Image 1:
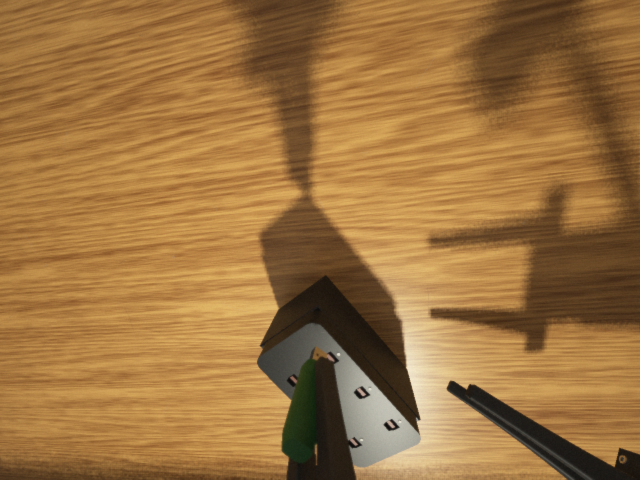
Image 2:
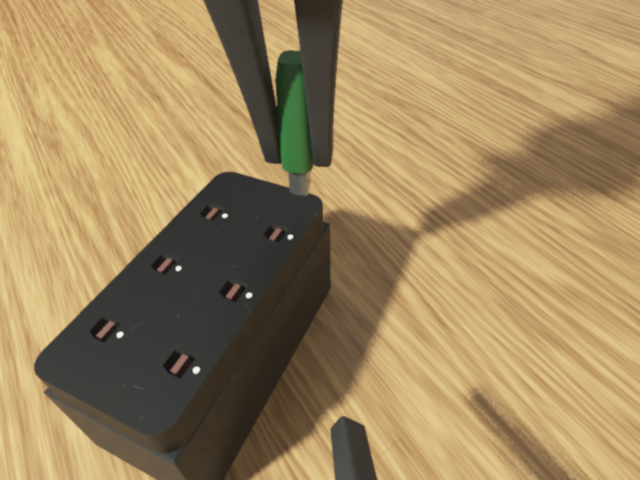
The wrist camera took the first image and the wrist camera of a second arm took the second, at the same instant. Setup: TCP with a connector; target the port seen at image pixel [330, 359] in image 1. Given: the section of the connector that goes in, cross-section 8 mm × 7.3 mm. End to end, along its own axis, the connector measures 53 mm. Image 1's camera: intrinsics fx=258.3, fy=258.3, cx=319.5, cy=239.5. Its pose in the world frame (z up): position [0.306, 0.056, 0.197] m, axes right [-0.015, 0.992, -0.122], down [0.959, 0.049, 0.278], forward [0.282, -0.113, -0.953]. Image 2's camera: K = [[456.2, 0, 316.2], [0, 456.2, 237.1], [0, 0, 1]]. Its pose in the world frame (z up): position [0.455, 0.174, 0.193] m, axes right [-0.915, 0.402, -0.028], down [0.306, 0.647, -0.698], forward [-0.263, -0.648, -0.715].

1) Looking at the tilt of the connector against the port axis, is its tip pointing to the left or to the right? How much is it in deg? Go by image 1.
right, 1.3°

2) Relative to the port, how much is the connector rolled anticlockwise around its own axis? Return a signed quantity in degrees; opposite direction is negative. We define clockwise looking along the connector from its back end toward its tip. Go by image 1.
16.0

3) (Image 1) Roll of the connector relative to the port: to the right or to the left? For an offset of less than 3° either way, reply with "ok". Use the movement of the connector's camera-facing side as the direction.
left

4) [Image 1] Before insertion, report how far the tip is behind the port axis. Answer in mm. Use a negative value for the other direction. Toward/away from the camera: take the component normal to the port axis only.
-13

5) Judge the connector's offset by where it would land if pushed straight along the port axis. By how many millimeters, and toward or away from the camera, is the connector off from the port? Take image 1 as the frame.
13 mm toward the camera.
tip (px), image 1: (318, 353)
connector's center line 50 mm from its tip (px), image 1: (298, 443)
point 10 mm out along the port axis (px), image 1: (328, 371)
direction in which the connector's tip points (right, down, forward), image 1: [0.14, -0.25, 0.96]
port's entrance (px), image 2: (275, 232)
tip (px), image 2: (300, 189)
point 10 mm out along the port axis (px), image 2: (272, 214)
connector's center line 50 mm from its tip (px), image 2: (294, 65)
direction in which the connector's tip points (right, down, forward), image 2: [0.01, 0.72, 0.70]
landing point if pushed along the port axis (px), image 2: (301, 213)
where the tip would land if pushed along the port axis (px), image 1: (320, 339)

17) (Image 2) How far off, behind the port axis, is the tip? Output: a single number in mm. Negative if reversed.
10
